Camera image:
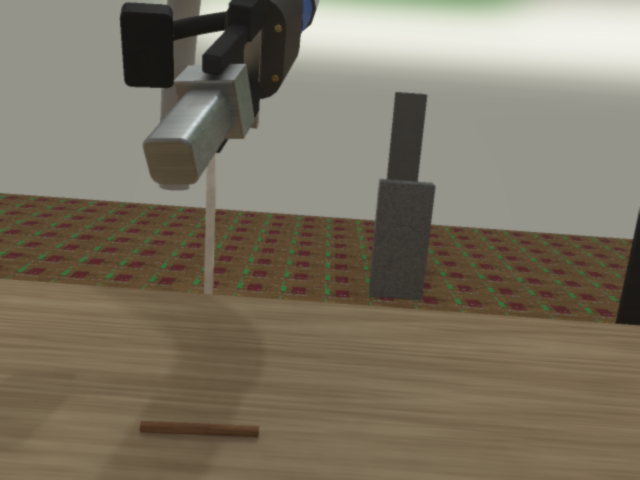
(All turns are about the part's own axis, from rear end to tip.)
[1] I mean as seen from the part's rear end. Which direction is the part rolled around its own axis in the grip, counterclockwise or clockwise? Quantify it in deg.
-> Clockwise, 10.9°

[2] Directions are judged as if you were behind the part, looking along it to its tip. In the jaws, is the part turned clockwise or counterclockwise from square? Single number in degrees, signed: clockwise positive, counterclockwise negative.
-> 10.9

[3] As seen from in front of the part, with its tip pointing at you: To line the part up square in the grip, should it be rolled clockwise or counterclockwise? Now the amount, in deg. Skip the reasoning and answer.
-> Clockwise, 10.9°

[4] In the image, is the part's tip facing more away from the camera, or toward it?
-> Toward
